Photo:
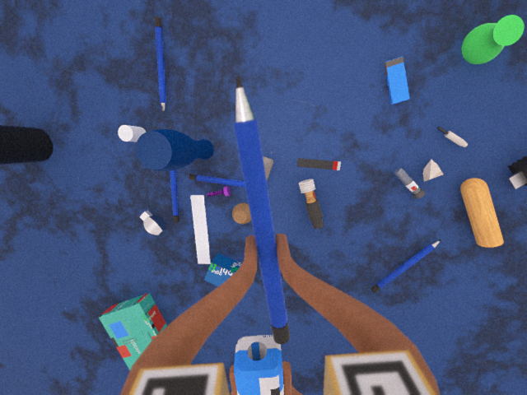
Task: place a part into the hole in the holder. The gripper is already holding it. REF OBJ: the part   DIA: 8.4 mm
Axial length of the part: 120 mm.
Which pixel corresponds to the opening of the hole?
x=257, y=350
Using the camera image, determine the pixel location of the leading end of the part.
x=281, y=337
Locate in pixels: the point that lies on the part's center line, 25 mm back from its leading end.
x=275, y=299
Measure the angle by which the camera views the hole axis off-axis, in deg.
36
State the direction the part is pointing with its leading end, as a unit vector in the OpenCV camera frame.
[0.15, 0.93, 0.35]
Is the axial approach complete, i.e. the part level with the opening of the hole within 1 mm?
No
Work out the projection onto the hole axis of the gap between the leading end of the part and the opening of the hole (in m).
0.0071
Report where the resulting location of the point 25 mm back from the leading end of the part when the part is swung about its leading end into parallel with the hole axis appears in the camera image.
x=279, y=299
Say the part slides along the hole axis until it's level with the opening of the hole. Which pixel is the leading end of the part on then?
x=282, y=347
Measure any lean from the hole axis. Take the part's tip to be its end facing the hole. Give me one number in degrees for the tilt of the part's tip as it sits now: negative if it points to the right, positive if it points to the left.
-5°
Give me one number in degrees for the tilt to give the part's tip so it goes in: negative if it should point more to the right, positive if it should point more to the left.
+5°
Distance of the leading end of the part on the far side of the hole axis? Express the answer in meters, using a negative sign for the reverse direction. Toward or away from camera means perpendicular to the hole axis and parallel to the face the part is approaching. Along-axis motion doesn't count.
0.0004
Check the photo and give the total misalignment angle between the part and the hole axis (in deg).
5
